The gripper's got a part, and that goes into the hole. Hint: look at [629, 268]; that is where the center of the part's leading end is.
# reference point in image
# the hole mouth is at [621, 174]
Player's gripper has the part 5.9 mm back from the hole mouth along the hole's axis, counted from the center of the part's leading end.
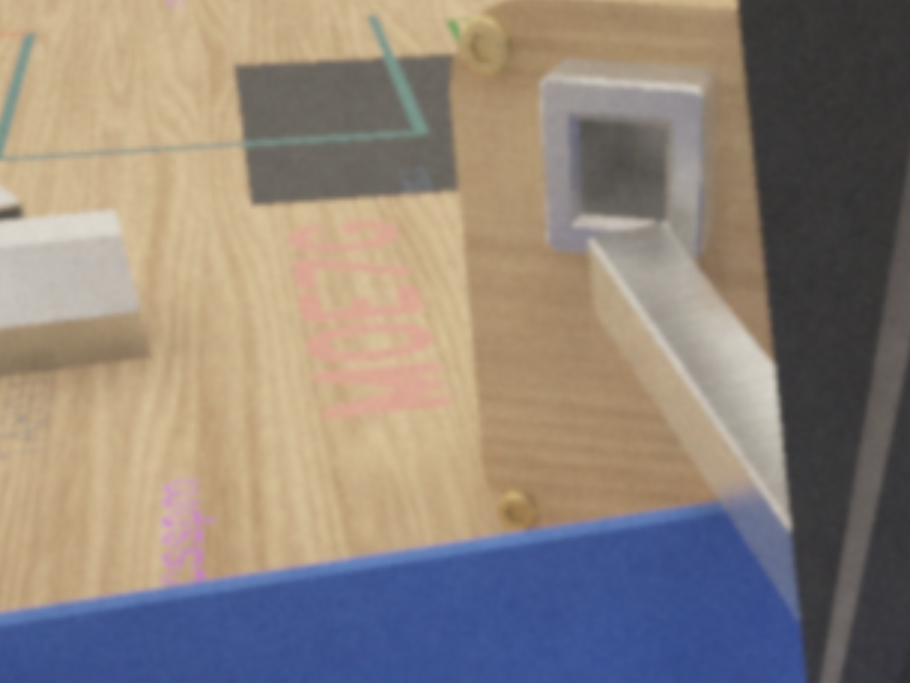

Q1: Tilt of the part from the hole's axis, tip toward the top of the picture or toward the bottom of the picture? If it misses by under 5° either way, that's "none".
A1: up
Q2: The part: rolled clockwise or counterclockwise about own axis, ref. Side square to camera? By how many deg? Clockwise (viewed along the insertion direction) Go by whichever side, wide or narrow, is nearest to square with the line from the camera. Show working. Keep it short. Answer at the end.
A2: Across its tip, its midline runs from [591, 277] to [666, 259]
Square to the camera, that would run from [598, 295] to [660, 241]
So it's rolled about 30° clockwise
=> 30° clockwise
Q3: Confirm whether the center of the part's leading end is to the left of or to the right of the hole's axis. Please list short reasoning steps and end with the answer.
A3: Tip at [629, 268], hole at [621, 174]
Gap along the axis ≈ 5.9 mm
Pushed straight in, it lands at [639, 252]
Its miss has a component of 16.9 px right
Scale that way ≈ 7.73 px/mm
Offset = 16.9 / 7.73 = 2.2 mm
=> right
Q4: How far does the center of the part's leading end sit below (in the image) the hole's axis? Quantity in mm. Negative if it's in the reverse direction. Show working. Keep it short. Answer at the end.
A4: Tip at [629, 268], hole at [621, 174]
Gap along the axis ≈ 5.9 mm
Pushed straight in, it lands at [639, 252]
Its miss has a component of 76.5 px toward the bottom of the picture
Scale that way ≈ 8.38 px/mm
Offset = 76.5 / 8.38 = 9.1 mm
=> 9.1
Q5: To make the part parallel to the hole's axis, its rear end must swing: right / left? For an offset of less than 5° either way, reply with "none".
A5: left
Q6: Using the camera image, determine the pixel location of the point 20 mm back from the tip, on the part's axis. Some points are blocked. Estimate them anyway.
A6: [687, 350]
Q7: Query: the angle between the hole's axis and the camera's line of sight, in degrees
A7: 21
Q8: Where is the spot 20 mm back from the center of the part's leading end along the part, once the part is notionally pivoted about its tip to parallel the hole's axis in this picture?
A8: [589, 331]
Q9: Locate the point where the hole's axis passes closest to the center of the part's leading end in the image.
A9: [610, 189]
